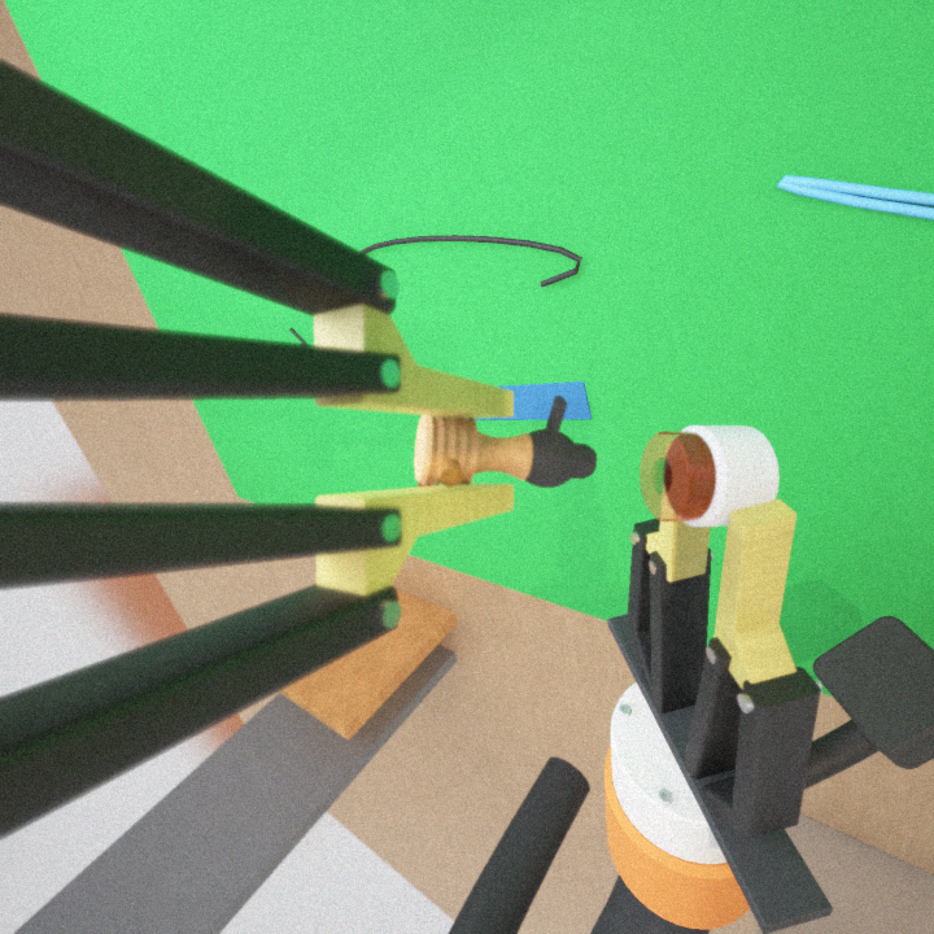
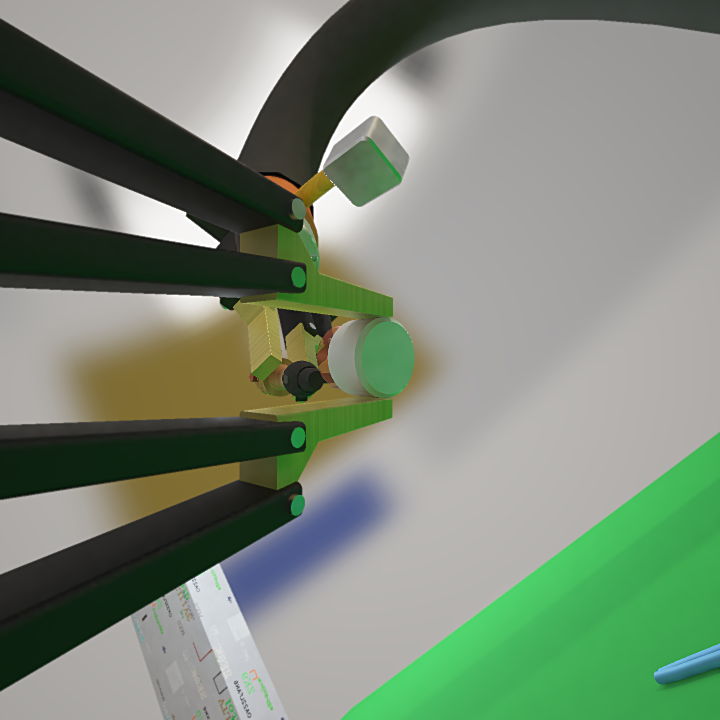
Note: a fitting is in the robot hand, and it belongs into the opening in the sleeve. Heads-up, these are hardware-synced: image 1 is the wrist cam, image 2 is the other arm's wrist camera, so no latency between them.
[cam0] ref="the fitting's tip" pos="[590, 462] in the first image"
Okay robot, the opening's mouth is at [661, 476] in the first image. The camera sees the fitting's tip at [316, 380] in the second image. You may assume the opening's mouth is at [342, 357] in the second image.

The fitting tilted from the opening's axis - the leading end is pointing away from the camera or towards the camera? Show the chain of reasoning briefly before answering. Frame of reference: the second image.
Leading end at [316, 380]
30 mm back along its center line: [283, 377]
If it were straight, that would be at [277, 377]
The difference has a component of 5.5 px away from the camera
At about 2.03 px/mm, that's 5.5 / 2.03 = 2.7 mm
Its rear end leans asin(2.7 / 30) = 5° that way, so its leading end points towards the camera
So: Towards
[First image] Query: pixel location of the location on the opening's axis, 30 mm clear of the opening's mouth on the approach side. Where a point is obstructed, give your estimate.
[547, 477]
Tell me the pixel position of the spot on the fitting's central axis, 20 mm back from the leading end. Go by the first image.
[517, 456]
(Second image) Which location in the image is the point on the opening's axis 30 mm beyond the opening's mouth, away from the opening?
[298, 357]
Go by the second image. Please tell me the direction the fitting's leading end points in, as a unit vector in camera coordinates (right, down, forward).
[0.56, 0.00, -0.83]
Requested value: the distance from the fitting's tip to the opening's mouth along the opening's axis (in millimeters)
15.4
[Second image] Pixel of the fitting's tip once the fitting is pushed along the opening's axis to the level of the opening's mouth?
[340, 382]
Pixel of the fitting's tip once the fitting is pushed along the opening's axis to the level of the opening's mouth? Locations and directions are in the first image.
[645, 461]
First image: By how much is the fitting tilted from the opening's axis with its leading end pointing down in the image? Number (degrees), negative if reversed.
+5
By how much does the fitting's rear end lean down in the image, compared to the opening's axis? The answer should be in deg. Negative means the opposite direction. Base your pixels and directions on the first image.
-5
